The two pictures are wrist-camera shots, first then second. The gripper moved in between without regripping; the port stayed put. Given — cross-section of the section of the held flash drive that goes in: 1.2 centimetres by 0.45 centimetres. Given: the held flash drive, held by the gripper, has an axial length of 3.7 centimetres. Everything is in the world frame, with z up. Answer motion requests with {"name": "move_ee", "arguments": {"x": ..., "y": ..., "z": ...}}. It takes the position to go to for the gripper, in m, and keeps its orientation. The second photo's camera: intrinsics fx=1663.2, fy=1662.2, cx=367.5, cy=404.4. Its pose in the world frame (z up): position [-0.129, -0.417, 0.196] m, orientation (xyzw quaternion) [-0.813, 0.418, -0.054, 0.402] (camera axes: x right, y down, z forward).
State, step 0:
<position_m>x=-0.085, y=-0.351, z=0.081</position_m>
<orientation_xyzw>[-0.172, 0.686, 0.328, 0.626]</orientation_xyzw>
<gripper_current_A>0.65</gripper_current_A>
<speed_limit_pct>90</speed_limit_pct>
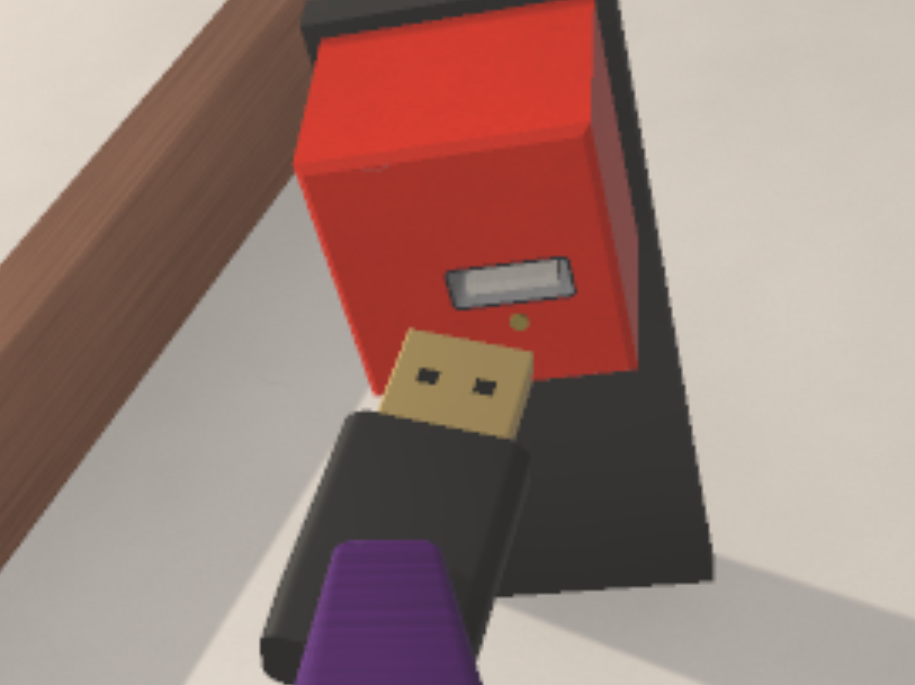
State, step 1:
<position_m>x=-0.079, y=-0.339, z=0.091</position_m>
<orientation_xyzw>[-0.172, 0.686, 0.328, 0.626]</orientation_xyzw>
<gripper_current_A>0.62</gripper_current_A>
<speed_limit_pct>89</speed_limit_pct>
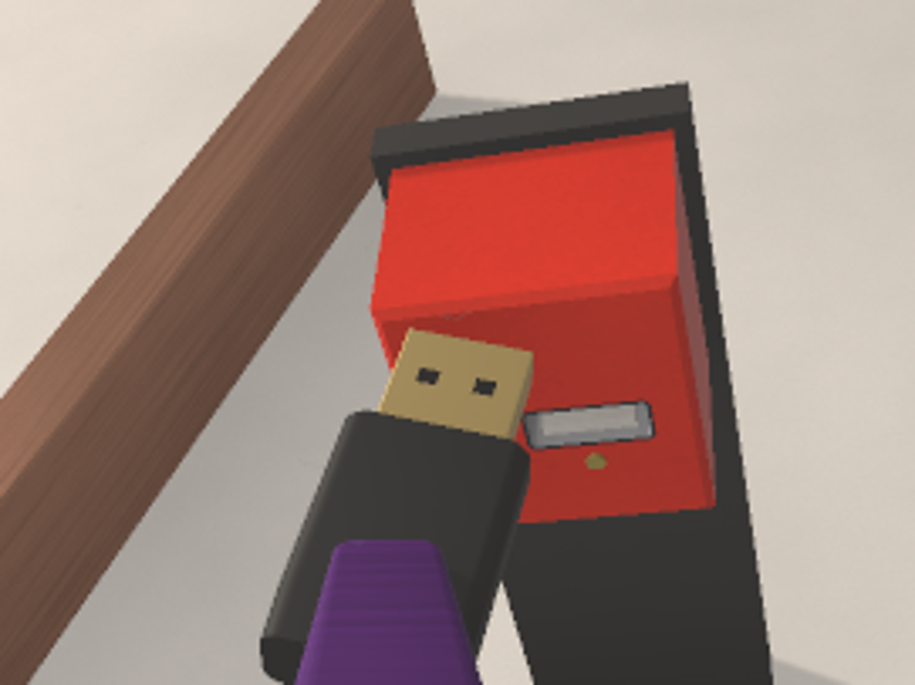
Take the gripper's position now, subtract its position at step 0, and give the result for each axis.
x=0.006, y=0.012, z=0.010
